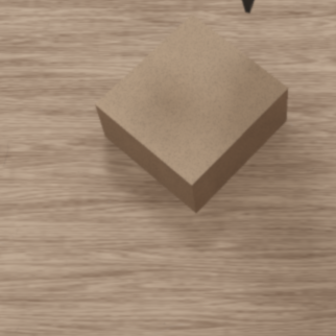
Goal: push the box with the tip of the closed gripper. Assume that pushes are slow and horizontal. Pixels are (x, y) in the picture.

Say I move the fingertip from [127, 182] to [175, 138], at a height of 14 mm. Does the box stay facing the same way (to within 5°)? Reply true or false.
true
